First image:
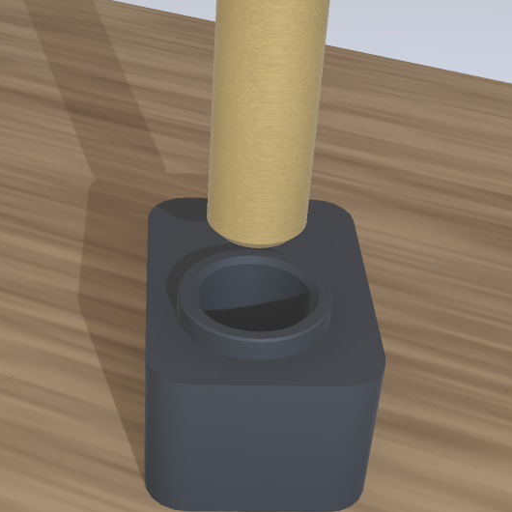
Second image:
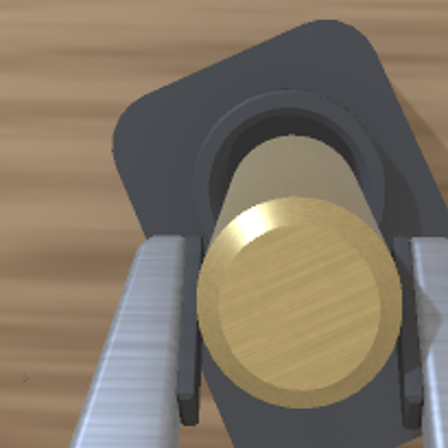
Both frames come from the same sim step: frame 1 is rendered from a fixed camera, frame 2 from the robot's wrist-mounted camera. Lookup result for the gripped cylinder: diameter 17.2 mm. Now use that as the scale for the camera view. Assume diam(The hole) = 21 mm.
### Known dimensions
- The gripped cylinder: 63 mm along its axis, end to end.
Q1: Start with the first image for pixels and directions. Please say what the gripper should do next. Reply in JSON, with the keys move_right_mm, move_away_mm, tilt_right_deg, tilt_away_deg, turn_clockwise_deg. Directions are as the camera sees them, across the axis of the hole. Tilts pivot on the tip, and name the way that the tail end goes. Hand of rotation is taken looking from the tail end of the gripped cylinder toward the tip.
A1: {"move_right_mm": 0.7, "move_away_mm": -0.2, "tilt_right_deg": 0, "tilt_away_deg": -2, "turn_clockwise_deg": 0}
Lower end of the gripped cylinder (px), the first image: [255, 227]
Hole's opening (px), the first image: [254, 291]
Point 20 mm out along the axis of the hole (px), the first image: [262, 197]
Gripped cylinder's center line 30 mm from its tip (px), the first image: [268, 64]
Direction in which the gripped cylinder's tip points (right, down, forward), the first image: [-0.03, 0.79, 0.61]
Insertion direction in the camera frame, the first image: [-0.03, 0.78, 0.63]
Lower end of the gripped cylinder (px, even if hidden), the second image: [294, 200]
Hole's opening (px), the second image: [289, 189]
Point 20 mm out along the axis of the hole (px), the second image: [288, 206]
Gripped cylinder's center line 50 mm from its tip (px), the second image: [297, 276]
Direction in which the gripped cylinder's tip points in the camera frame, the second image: [0.07, 0.09, 0.99]
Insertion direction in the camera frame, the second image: [0.08, 0.11, 0.99]
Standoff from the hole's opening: 13.7 mm
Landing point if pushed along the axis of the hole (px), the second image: [294, 189]
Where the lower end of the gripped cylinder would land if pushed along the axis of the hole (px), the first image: [251, 291]
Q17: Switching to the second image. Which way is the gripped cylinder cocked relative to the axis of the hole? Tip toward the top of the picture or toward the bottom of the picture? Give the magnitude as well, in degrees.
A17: Up, 1.5°
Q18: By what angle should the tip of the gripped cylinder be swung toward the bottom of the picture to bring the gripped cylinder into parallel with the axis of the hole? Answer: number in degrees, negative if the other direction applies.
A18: 1.5
